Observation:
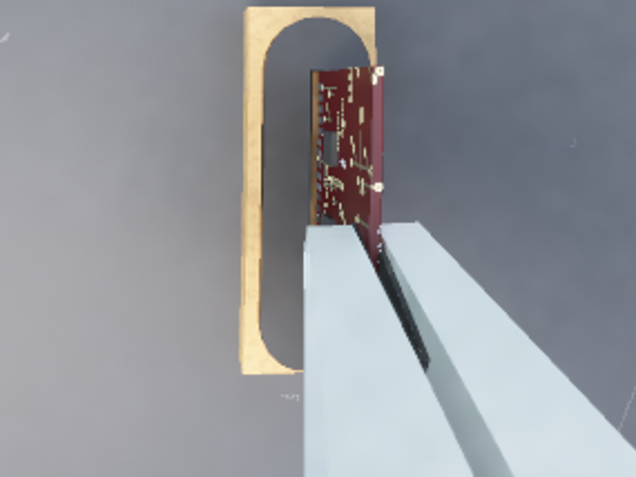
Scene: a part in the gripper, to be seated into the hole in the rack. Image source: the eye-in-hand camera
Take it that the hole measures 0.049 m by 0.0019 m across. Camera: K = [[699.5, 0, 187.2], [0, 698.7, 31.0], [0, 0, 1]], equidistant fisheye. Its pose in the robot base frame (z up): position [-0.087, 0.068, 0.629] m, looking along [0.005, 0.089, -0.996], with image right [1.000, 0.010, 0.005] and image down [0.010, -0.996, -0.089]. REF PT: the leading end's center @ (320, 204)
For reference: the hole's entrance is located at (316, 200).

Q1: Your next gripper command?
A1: It's lined up and straight, so push it straight in.
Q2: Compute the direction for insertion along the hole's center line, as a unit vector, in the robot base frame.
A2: [0.00, 0.00, -1.00]
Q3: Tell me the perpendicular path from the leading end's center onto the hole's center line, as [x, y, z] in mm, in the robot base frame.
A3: [0.1, 0.1, 0.0]
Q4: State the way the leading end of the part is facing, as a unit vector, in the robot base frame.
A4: [0.00, 0.01, -1.00]
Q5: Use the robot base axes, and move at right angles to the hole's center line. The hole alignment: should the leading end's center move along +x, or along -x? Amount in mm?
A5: 0 mm
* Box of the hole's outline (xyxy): [307, 72, 322, 321]
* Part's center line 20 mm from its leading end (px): (345, 225)
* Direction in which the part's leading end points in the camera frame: [-0.01, 0.08, 1.00]
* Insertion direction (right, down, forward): [-0.01, 0.09, 1.00]
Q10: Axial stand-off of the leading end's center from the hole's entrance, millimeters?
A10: Unclear when looking along the axis: about 0 to 9 mm. A side view would settle it.
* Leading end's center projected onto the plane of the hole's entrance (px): (315, 200)
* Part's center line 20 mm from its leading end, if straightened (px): (345, 224)
